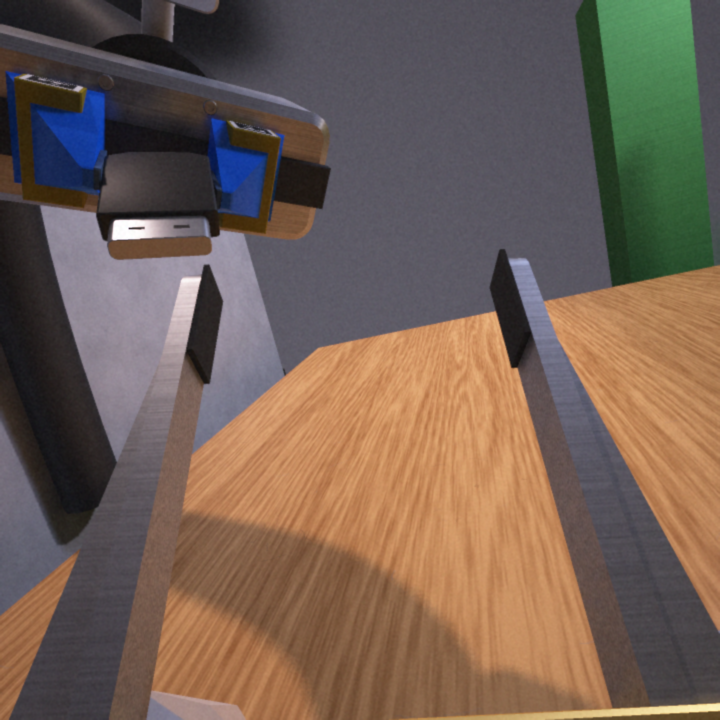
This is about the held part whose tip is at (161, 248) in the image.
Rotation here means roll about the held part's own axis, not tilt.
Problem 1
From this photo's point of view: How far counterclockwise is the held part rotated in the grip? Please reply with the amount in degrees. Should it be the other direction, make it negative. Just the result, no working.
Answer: 12
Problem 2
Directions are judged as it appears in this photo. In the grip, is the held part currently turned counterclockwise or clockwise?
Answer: counterclockwise
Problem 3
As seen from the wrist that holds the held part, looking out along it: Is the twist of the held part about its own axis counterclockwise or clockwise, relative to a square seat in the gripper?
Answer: clockwise
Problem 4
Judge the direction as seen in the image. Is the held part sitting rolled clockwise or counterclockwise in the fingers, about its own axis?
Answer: counterclockwise
